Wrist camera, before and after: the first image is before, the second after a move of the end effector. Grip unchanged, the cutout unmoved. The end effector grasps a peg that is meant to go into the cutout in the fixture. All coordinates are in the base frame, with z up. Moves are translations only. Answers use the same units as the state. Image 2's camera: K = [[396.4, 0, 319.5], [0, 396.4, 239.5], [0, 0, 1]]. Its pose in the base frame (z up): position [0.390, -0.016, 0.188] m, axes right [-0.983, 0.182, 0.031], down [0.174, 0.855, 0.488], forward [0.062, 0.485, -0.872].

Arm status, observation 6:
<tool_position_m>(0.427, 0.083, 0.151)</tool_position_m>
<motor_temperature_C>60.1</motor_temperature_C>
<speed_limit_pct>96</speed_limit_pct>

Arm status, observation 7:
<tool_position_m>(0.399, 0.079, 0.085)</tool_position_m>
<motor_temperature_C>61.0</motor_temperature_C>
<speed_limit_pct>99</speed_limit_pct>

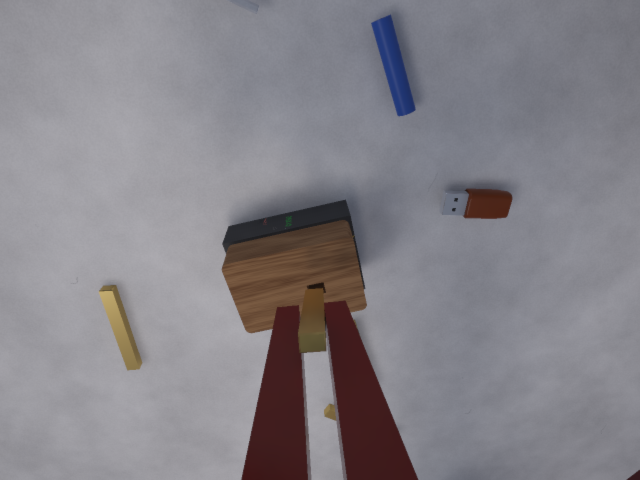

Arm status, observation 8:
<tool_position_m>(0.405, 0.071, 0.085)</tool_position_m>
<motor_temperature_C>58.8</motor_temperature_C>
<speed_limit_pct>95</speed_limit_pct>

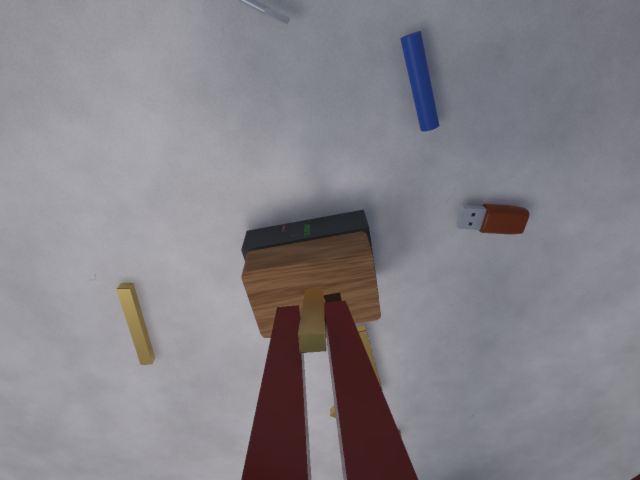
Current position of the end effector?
(0.405, 0.071, 0.085)
